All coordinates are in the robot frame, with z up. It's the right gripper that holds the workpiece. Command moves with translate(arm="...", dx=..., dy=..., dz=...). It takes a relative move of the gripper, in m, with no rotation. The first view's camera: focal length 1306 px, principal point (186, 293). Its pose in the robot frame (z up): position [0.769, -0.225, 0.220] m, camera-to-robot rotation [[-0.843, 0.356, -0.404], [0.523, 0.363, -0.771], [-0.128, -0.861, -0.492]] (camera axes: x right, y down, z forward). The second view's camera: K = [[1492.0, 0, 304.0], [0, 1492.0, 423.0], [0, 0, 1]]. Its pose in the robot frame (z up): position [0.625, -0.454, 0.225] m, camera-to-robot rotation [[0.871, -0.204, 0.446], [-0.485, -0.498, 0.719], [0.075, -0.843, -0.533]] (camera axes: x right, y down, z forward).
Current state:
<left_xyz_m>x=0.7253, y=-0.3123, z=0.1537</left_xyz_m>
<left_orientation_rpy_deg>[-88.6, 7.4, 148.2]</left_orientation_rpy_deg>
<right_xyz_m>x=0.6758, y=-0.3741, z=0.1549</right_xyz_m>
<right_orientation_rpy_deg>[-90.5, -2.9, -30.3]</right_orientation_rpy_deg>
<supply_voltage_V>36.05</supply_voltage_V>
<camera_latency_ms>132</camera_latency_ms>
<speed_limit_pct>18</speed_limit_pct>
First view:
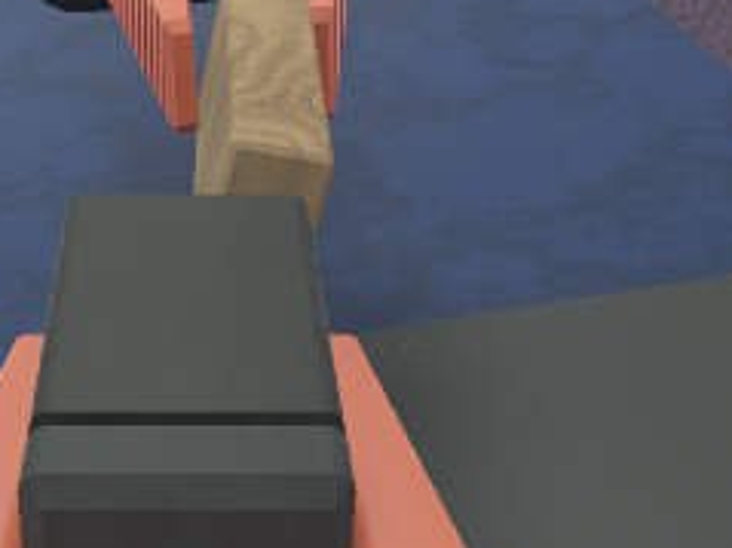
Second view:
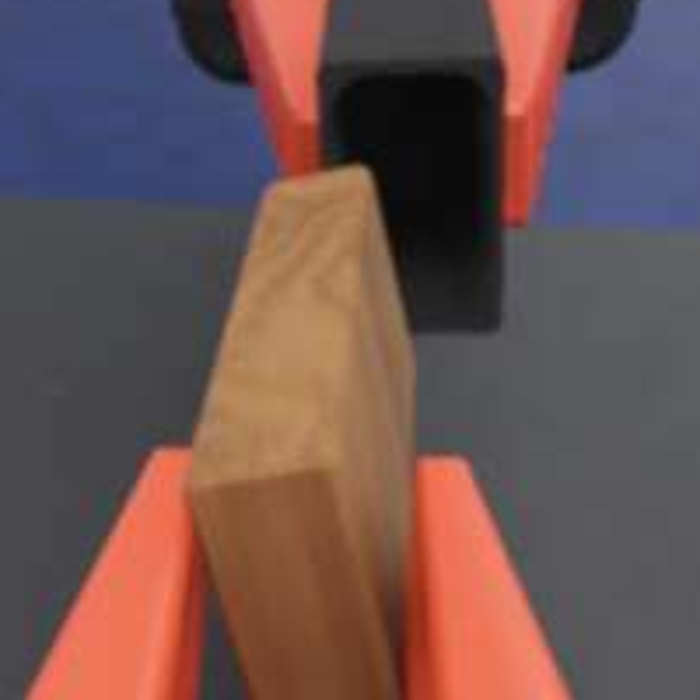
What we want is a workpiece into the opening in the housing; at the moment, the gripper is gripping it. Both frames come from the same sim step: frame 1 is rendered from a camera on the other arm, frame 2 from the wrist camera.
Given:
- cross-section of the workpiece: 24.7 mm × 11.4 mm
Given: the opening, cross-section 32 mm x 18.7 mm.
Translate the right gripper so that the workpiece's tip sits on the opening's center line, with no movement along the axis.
translate(arm="right", dx=0.0067, dy=-0.0042, dz=0.0008)
